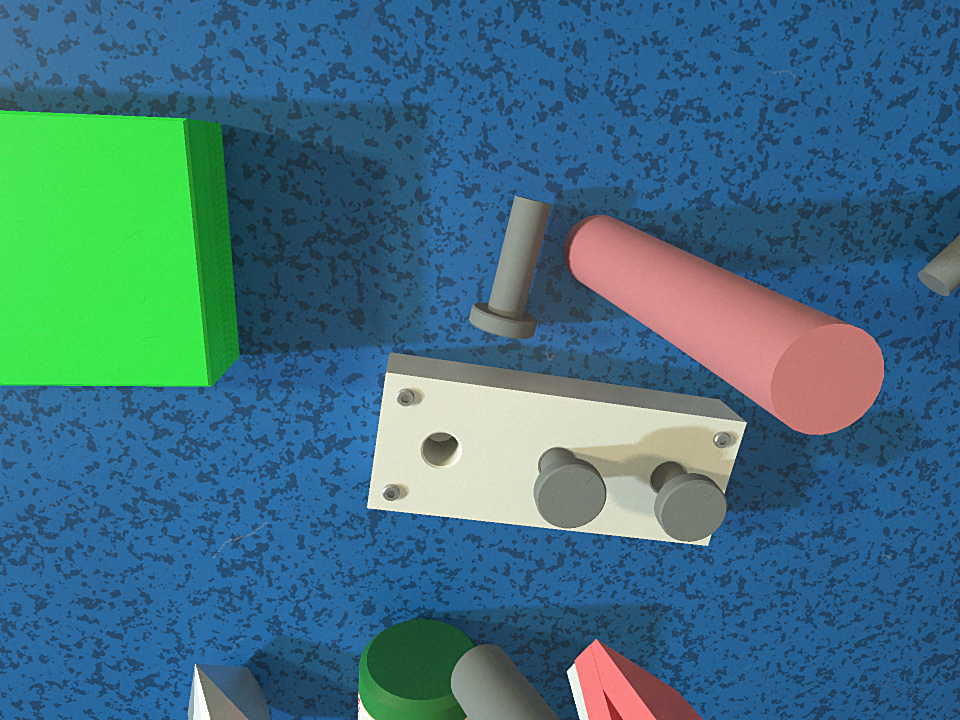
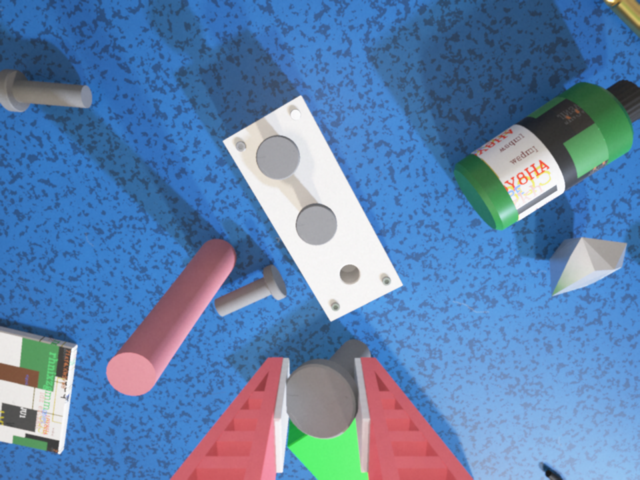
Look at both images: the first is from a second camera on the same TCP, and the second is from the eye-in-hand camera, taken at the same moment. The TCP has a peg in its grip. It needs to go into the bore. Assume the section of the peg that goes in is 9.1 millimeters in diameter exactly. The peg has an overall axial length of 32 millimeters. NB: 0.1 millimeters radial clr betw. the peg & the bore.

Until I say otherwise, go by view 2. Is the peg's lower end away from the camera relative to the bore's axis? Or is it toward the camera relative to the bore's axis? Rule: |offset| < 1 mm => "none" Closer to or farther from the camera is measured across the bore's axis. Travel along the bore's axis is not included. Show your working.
View 2: tip at (355, 354), bore at (349, 274)
View 1: tip at (480, 674), bore at (441, 450)
Let g be the gap along the axis, d the offset away from view 2's camera, and s the offset to the right in view 2
s ≈ -2.5 mm
In view 2 it looks 23.0 mm out along the axis: 0.35 g + 0.94 d + 0.02 s = 23.0
In view 1 it looks 31.7 mm out along the axis: 0.43 g - 0.46 d + 0.77 s = 31.7
Solving: g = 74.7 mm, d = -3.3 mm
Final answer: Toward

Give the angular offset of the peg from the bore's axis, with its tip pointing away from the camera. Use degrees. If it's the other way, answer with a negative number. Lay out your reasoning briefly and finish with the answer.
Tip at (355, 354)
30 mm back along its center line: (321, 398)
If it were straight, that would be at (365, 425)
The difference has a component of 27.1 px toward the camera
At about 3.88 px/mm, that's 27.1 / 3.88 = 7.0 mm
Its back end leans asin(7.0 / 30) = 13° that way, so its tip points away from the camera
Final answer: 13

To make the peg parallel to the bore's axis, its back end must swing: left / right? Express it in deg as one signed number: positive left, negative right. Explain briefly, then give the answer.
Tip at (355, 354)
30 mm back along its center line: (321, 398)
If it were straight, that would be at (365, 425)
The difference has a component of 39.3 px left
At about 4.52 px/mm, that's 39.3 / 4.52 = 8.7 mm
Its back end leans asin(8.7 / 30) = 17° that way, so its tip points right
Final answer: -17

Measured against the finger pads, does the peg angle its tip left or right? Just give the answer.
Right
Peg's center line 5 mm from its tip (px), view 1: (495, 695)
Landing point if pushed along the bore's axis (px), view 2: (343, 268)
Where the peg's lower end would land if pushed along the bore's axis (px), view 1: (457, 447)

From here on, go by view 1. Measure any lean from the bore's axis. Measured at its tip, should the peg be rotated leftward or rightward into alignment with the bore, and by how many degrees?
Rightward, 21°

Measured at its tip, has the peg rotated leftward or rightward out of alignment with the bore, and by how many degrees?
Leftward, 21°
